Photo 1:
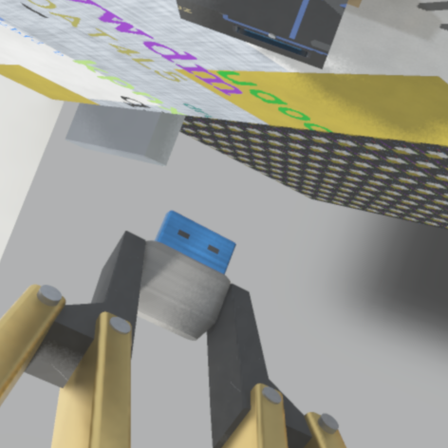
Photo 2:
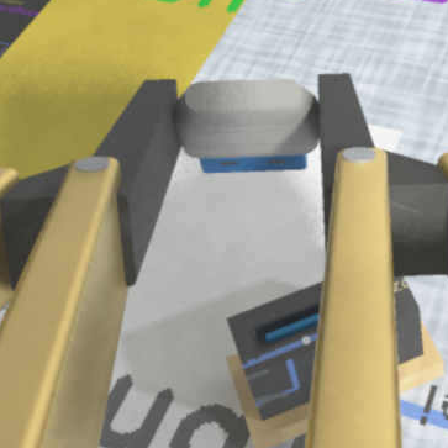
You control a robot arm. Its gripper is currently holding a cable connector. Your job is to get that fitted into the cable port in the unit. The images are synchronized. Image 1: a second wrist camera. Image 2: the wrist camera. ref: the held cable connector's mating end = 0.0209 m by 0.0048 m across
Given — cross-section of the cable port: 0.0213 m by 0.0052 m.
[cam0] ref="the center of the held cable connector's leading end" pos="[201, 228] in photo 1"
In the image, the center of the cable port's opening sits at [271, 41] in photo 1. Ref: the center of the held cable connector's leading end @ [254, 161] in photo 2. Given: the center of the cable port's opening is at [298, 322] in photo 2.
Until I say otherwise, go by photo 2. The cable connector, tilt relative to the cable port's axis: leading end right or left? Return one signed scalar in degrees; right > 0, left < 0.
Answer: -2
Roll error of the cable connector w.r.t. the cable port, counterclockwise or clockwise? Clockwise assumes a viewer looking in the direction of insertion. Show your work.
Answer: Across its leading end, its midline runs from [202, 162] to [307, 159]
Matched to the cable port, that would run from [205, 179] to [303, 143]
So it's rolled about 19° clockwise
Final answer: clockwise
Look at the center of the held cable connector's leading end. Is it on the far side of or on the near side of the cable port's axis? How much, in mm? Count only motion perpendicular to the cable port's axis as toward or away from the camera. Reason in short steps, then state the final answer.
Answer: Photo 2: leading end at [254, 161], cable port at [298, 322]
Photo 1: leading end at [201, 228], cable port at [271, 41]
Let g be the gap along the axis, d the offset away from photo 2's camera, and s the offset to the right in photo 2
s ≈ -0.4 mm
In photo 2 it looks 32.4 mm out along the axis: 0.53 g + 0.85 d = 32.4
In photo 1 it looks 53.2 mm out along the axis: 0.95 g + 0.31 d - 0.01 s = 53.2
Solving: g = 54.7 mm, d = 4.0 mm
Final answer: 4.0 mm to the far side
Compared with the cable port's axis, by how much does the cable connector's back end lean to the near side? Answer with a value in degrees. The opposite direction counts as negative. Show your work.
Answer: If it were straight, the cable connector would be seen about 42° from end-on
It's seen about 24° from end-on
Its back end leans 42 - 24 = 18° to the near side, so its leading end points to the far side
Final answer: 18
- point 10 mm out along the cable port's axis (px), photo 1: [258, 75]
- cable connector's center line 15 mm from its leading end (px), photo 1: [181, 277]
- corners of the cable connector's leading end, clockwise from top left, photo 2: [202, 152], [306, 148], [307, 170], [202, 173]
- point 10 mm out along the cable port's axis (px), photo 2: [292, 299]
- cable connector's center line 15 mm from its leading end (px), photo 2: [249, 128]
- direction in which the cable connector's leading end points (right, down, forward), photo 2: [0.00, 0.48, 0.88]
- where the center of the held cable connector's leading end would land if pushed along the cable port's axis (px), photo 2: [293, 308]
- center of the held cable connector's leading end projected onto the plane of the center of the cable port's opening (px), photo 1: [270, 46]
